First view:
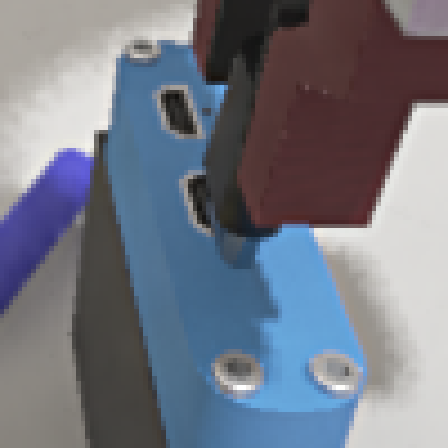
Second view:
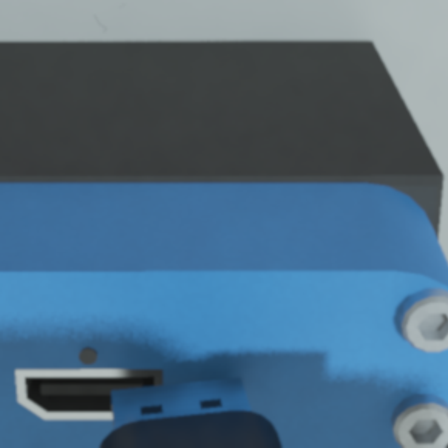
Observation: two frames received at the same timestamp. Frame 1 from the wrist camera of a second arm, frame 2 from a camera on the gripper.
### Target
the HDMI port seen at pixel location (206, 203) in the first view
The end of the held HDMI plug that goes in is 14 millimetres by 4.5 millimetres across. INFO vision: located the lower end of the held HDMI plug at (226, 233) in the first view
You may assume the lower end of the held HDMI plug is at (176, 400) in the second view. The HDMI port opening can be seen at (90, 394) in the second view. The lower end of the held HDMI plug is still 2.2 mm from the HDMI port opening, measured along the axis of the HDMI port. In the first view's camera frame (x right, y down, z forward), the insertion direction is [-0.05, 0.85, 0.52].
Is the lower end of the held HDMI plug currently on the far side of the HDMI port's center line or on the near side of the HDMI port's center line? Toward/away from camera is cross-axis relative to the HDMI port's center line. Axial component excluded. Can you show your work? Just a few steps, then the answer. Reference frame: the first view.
The first view: tip at (226, 233), HDMI port at (206, 203)
The second view: tip at (176, 400), HDMI port at (90, 394)
Let g be the gap along the axis, d the offset away from the first view's camera, and s the offset to the right in the first view
s ≈ 3.9 mm
In the first view it looks -3.8 mm out along the axis: 0.78 g + 0.62 d - 0.01 s = -3.8
In the second view it looks 9.3 mm across the axis (right is positive): -0.99 d + 0.13 s = 9.3
Solving: g = 2.2 mm, d = -8.9 mm
=> Near side
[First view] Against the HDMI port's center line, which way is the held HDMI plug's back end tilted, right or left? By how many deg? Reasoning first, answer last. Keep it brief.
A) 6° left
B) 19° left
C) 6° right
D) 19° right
Tip at (226, 233)
10 mm back along its center line: (242, 189)
If it were straight, that would be at (237, 181)
The difference has a component of 6.7 px right
At about 6.9 px/mm, that's 6.7 / 6.9 = 1.0 mm
Its back end leans asin(1.0 / 10) = 6° that way, so its tip points left
=> C
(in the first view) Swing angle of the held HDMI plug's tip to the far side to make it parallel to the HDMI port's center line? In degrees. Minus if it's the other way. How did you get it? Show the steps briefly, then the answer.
If it were straight, the held HDMI plug would be seen about 51° from end-on
It's seen about 43° from end-on
Its back end leans 51 - 43 = 8° to the near side, so its tip points to the far side
=> -8
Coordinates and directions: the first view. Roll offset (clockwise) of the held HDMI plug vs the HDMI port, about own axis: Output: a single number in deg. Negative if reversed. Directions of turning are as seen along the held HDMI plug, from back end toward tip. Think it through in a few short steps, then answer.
Across its tip, its midline runs from (212, 232) to (241, 233)
Matched to the HDMI port, that would run from (212, 232) to (241, 233)
So it's rolled about 0°
=> 0
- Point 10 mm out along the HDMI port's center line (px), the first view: (215, 153)
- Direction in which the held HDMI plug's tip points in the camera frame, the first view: [-0.10, 0.76, 0.64]
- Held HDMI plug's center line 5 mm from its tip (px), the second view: (182, 430)
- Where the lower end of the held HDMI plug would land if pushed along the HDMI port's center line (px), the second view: (177, 387)
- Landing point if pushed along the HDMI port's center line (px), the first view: (224, 243)
